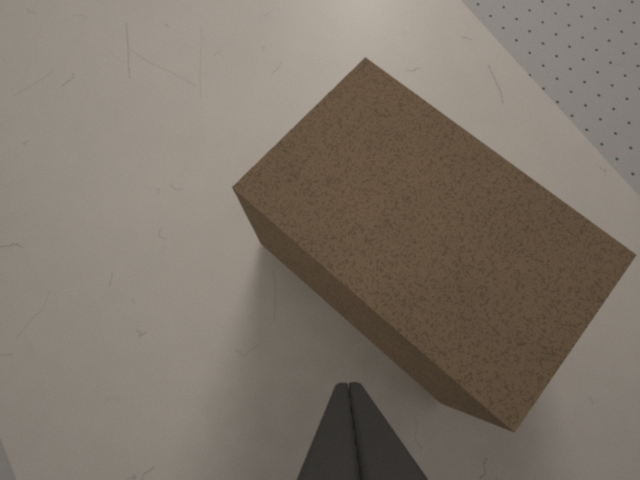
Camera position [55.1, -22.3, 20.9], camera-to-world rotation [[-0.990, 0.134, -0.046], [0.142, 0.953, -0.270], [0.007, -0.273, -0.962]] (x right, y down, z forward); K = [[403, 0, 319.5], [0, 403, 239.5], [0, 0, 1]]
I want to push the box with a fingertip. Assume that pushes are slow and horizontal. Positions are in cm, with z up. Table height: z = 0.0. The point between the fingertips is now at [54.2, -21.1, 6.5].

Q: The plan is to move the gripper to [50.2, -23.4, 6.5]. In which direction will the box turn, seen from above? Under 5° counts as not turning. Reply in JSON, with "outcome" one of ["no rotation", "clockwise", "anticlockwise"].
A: {"outcome": "anticlockwise"}

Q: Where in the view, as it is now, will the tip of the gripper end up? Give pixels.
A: [446, 303]
